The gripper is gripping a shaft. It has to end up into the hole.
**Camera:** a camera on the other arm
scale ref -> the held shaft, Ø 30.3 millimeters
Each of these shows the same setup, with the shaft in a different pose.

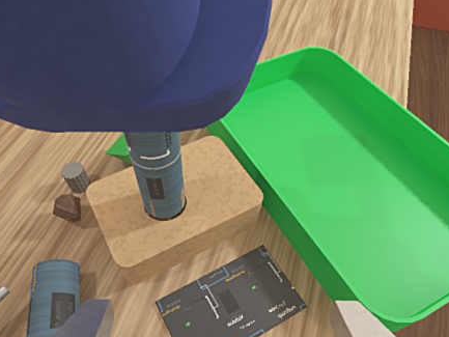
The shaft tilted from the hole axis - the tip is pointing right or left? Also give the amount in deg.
left, 1 degree

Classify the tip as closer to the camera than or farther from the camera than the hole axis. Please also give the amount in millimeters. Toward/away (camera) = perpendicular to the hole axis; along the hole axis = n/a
farther, 0.4 mm

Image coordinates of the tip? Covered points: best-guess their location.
[164, 200]

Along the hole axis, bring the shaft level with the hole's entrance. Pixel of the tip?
[164, 202]

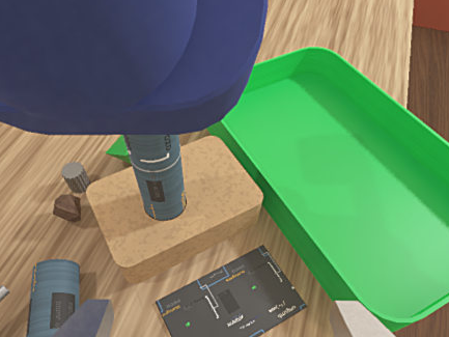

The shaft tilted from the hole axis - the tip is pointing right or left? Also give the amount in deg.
0 degrees

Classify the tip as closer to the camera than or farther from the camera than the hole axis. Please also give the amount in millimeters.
0.0 mm

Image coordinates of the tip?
[165, 202]

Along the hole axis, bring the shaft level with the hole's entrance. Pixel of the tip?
[165, 202]

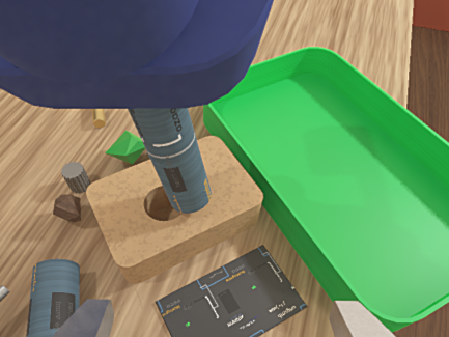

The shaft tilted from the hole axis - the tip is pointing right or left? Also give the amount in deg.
right, 10 degrees

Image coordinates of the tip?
[190, 196]

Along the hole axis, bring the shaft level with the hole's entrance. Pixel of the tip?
[191, 201]

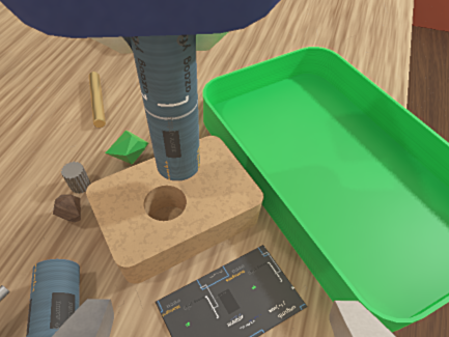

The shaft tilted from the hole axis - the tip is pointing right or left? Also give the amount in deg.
0 degrees

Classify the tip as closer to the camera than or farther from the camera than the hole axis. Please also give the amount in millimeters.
farther, 13.7 mm

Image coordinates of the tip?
[178, 163]

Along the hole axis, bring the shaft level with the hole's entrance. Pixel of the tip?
[180, 185]

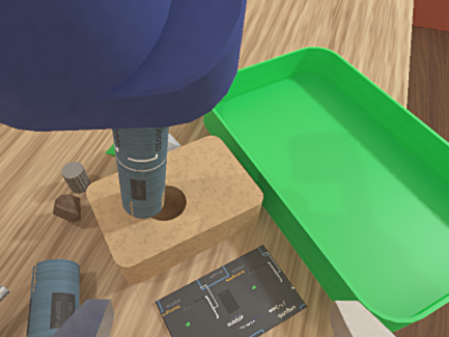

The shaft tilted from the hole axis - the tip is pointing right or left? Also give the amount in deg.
left, 8 degrees

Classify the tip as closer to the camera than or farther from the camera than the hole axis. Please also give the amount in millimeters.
farther, 4.8 mm

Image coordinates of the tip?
[143, 200]

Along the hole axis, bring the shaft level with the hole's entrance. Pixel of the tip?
[143, 202]

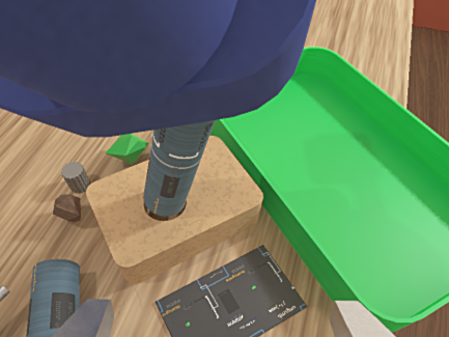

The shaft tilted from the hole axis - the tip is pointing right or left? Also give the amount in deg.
left, 14 degrees

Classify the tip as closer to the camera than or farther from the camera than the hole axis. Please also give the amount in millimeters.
farther, 0.2 mm

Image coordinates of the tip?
[164, 197]

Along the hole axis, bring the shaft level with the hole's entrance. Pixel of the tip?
[165, 202]

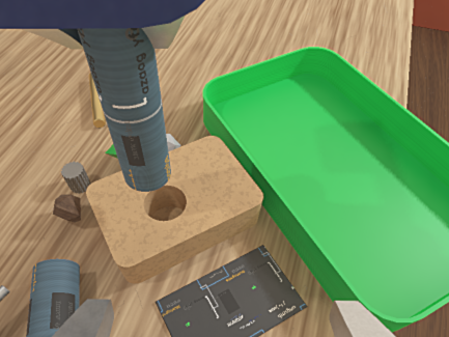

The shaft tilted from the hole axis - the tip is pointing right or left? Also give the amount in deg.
left, 1 degree

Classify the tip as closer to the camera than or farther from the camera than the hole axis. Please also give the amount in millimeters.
farther, 2.1 mm

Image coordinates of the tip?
[147, 173]

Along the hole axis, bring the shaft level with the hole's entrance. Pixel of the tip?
[154, 202]
